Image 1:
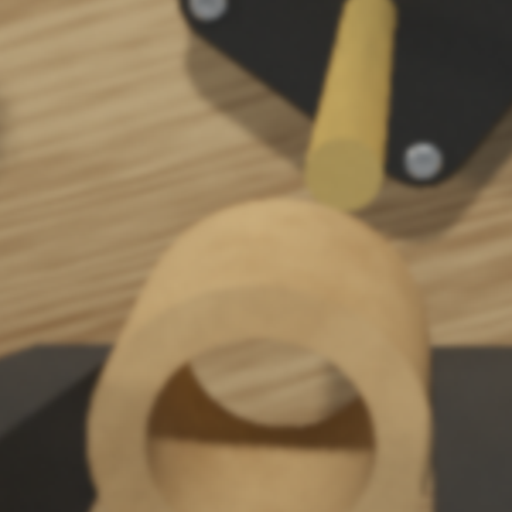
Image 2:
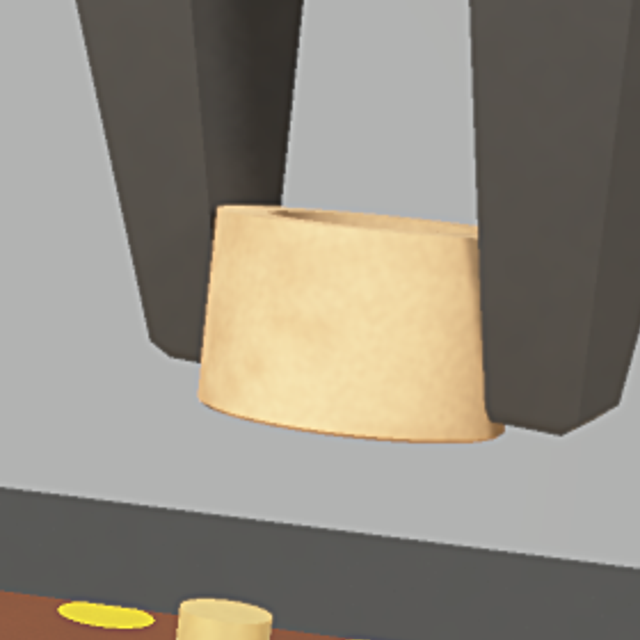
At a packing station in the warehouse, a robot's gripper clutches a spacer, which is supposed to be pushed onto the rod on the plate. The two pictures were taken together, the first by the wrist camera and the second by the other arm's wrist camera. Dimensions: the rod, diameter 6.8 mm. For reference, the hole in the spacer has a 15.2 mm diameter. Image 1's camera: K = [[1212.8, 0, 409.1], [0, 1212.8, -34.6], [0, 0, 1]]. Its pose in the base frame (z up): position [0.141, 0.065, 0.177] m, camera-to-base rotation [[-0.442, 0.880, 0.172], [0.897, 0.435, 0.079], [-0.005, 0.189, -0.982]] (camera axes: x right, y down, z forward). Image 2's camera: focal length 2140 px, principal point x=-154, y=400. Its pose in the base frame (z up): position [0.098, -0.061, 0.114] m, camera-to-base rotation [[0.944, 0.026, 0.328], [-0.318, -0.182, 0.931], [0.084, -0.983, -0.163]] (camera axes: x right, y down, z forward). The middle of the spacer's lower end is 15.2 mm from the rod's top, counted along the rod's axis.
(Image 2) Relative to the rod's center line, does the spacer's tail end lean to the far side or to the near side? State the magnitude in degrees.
0°
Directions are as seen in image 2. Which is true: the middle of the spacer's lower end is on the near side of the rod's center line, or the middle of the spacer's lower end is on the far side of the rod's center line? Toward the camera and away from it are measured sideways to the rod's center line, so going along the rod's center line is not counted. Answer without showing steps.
far side
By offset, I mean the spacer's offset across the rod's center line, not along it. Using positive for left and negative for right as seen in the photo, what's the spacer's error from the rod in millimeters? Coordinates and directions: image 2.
-7 mm
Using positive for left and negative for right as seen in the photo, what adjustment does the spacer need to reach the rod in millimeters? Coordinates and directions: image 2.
+7 mm
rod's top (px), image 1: x=343, y=174
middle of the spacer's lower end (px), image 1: x=283, y=336
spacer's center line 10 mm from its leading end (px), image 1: x=268, y=407
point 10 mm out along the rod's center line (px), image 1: x=336, y=219
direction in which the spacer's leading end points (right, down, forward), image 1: [0.00, -0.19, 0.98]
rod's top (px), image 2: x=226, y=611
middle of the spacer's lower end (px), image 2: x=348, y=415
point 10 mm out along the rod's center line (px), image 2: x=241, y=480
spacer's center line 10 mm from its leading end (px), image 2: x=364, y=282
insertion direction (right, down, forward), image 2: [-0.08, 0.98, 0.16]
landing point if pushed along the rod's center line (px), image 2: x=324, y=611
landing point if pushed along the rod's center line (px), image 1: x=301, y=253
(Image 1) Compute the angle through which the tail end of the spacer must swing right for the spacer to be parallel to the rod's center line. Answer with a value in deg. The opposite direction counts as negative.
0
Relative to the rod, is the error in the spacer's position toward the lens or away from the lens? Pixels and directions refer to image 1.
Away from the lens
